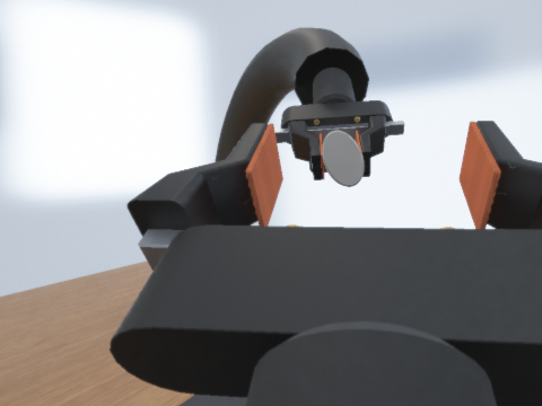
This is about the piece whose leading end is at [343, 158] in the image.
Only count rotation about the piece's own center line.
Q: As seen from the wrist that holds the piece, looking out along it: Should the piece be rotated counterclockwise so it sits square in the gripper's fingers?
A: yes
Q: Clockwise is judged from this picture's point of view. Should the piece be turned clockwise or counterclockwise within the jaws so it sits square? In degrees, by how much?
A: 18° clockwise
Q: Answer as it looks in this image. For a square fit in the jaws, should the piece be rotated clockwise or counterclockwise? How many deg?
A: 18° clockwise
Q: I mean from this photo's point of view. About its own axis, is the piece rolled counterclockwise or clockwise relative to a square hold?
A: counterclockwise
